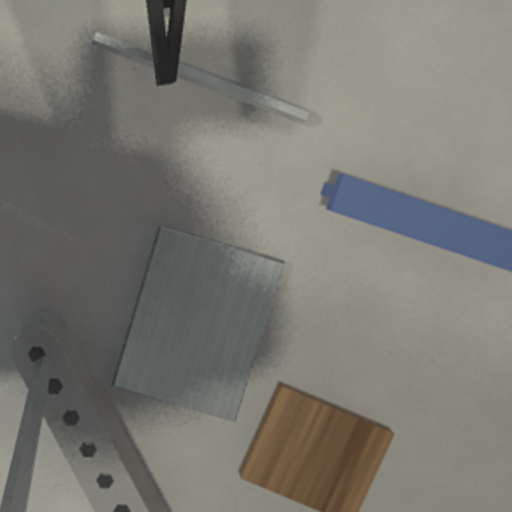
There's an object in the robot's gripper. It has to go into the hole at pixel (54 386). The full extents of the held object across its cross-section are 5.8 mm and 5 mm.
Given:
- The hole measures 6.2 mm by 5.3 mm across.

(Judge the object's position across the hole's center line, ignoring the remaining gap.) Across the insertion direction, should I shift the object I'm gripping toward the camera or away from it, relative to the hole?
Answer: I should shift it away from the camera.

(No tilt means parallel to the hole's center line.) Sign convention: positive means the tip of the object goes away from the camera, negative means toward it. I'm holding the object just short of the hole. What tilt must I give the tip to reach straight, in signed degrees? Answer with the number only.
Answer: 2

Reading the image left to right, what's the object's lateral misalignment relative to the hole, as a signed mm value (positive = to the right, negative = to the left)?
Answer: -5.3 mm

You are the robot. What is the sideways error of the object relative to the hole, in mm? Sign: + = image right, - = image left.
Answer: -5.3 mm

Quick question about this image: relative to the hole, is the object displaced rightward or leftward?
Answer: It's displaced leftward.

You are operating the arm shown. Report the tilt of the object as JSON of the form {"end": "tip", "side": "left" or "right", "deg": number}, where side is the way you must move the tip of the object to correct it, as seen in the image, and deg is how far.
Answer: {"end": "tip", "side": "right", "deg": 3}

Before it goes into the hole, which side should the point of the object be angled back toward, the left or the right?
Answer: It should be angled back toward the right.
